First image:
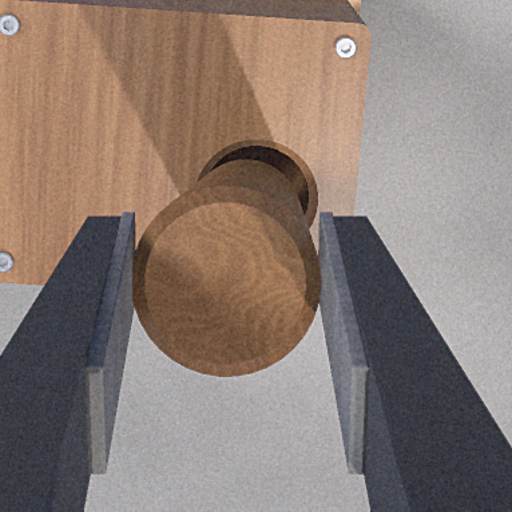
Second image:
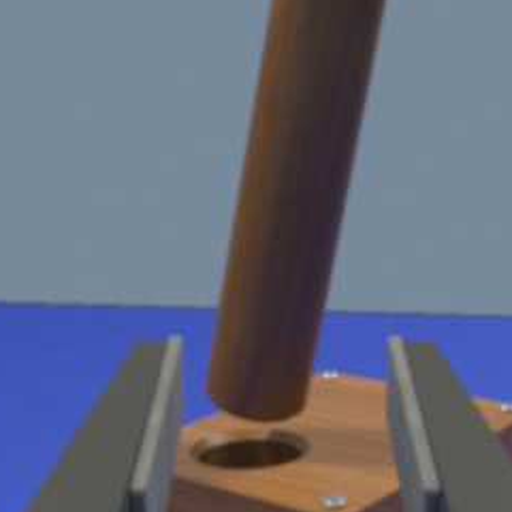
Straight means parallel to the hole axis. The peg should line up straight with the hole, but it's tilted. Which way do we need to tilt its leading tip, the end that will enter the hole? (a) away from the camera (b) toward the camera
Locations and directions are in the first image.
b
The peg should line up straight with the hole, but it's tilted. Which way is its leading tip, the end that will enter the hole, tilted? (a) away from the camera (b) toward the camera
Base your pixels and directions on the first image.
a
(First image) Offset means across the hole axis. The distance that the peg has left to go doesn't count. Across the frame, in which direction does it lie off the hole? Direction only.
left
